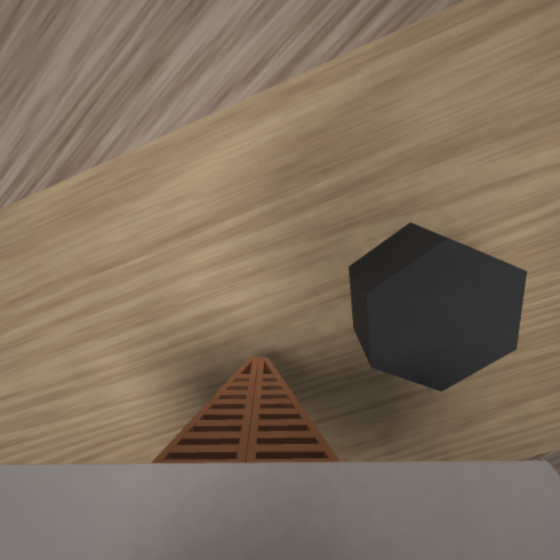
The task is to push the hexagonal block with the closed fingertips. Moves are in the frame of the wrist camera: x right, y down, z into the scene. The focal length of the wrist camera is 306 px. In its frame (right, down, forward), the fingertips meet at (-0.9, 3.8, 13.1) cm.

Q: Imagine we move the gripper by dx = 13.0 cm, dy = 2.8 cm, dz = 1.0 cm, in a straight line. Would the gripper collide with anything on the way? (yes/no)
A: no
